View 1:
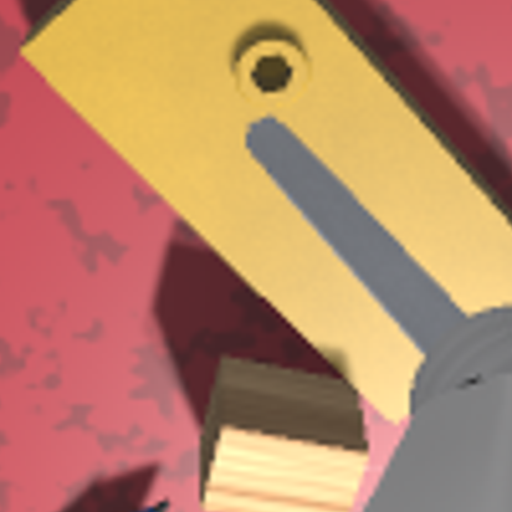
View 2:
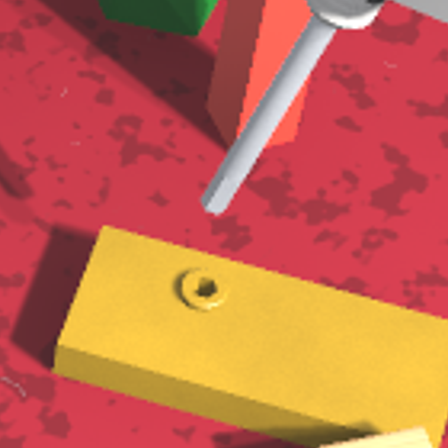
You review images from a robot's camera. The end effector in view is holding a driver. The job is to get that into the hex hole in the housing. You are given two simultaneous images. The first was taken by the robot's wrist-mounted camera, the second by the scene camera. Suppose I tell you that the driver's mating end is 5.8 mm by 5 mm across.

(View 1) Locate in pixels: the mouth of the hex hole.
(272, 73)
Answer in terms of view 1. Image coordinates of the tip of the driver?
(264, 134)
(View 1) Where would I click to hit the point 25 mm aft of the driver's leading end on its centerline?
(344, 223)
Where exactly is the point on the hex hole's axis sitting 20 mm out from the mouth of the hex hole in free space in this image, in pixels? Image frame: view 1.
(276, 123)
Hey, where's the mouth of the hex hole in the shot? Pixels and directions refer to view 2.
(204, 287)
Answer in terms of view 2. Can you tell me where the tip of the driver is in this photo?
(211, 206)
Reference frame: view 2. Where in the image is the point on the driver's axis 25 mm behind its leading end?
(263, 121)
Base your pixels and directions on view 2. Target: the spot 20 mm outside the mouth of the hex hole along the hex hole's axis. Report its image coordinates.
(216, 228)
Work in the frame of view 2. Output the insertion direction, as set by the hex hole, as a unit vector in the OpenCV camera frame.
[0.02, 0.54, 0.84]
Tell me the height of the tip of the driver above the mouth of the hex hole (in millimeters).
27.1 mm
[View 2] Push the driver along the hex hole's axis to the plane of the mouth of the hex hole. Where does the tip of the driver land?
(194, 286)
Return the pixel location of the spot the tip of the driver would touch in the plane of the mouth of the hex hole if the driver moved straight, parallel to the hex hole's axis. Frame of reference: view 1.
(260, 65)
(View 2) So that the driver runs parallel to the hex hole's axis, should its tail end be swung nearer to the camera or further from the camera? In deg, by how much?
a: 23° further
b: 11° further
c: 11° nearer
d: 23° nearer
c
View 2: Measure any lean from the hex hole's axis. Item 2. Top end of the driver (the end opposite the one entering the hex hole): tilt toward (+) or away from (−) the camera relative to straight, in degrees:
-11°
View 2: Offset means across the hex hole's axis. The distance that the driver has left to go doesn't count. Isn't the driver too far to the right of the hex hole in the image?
No
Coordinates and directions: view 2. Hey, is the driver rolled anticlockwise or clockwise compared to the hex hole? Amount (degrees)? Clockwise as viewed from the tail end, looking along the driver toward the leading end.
Can't tell exactly from this view: probably between 14° clockwise and 16° anticlockwise. I'd look again from closer, or from another side.
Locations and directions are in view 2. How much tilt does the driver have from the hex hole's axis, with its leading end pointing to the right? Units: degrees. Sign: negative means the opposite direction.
-16
